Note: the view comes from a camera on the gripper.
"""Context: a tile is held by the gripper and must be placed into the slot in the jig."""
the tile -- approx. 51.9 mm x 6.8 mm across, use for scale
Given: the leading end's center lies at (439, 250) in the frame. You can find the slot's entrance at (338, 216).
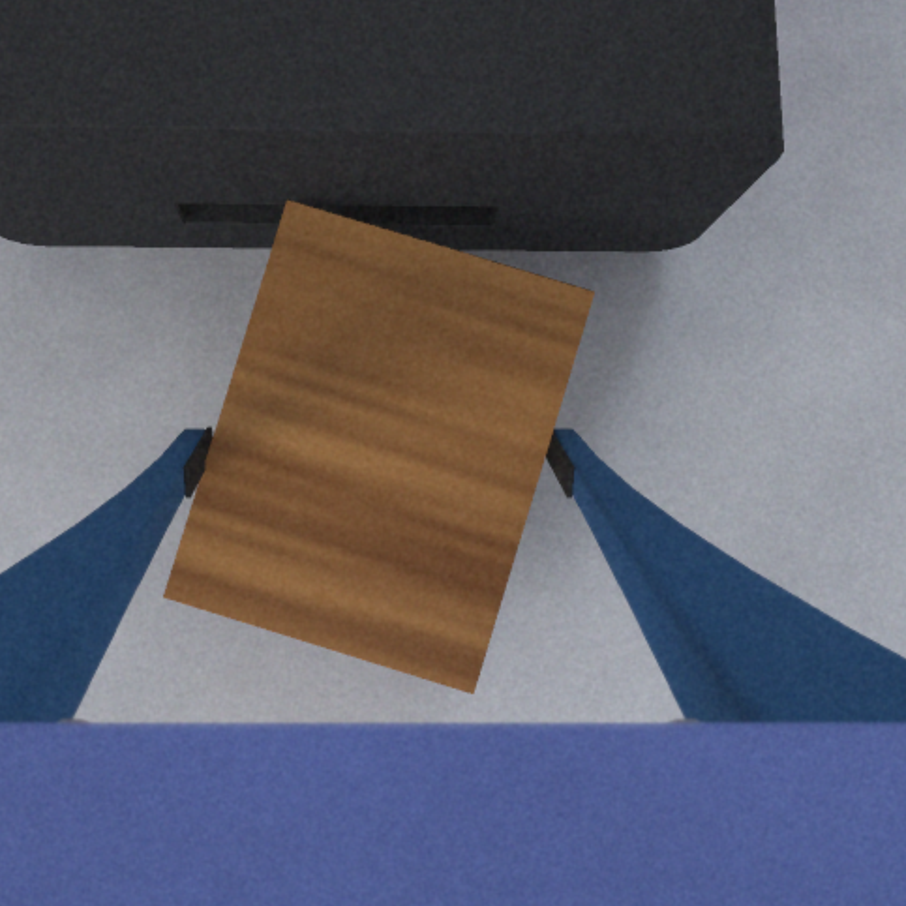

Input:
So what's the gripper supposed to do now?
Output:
Tilt the tile's back end 17° to the right and 6° nearer to the camera, pivoting on its leading end. Shift the tile 1.7 cm to the left and 0.5 cm further from the camera. Then guide it straight in.

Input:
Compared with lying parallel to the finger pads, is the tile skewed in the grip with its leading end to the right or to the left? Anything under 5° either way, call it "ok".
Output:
right

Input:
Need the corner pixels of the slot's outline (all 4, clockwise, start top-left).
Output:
(176, 204), (497, 207), (490, 227), (186, 224)

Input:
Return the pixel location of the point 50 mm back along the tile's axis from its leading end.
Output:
(350, 540)

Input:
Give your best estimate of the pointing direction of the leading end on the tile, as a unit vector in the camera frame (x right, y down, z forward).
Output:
[0.29, -0.96, 0.03]

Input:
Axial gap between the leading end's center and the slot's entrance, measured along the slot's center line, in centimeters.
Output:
0.8 cm
